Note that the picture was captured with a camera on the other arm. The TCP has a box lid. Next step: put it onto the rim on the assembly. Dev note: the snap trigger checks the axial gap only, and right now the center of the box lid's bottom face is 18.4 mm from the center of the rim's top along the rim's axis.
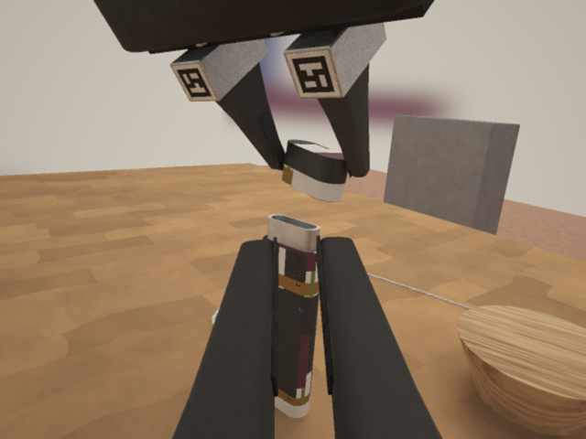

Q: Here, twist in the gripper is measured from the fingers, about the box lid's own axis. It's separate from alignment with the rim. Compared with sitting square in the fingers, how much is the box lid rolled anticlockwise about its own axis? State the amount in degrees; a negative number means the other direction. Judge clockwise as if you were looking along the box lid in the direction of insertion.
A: -19
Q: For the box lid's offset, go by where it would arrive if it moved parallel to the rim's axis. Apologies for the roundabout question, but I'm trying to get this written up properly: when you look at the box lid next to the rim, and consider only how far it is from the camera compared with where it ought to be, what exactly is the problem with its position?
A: It's too close to the camera
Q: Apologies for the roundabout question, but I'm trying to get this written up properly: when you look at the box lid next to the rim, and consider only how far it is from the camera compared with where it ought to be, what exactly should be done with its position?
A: Move it farther from the camera
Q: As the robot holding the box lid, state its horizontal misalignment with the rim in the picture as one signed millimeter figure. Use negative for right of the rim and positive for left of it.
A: -7.2 mm
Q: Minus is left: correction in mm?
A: -7.2 mm
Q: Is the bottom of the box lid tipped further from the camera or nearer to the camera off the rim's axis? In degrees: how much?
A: Further, 4°
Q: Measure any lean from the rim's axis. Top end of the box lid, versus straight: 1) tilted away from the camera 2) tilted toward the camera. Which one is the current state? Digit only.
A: 2
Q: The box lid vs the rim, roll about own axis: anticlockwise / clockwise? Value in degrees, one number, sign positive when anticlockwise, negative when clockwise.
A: -13
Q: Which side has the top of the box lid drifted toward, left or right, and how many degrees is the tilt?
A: Right, 6°
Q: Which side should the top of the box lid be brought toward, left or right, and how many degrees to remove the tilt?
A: Left, 6°
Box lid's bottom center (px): [310, 188]
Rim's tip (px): [293, 221]
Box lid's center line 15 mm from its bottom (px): [316, 158]
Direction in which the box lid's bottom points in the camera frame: [-0.16, 0.92, 0.35]
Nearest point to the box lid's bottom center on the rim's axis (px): [295, 185]
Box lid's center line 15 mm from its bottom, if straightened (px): [313, 157]
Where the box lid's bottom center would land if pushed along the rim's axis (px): [307, 225]
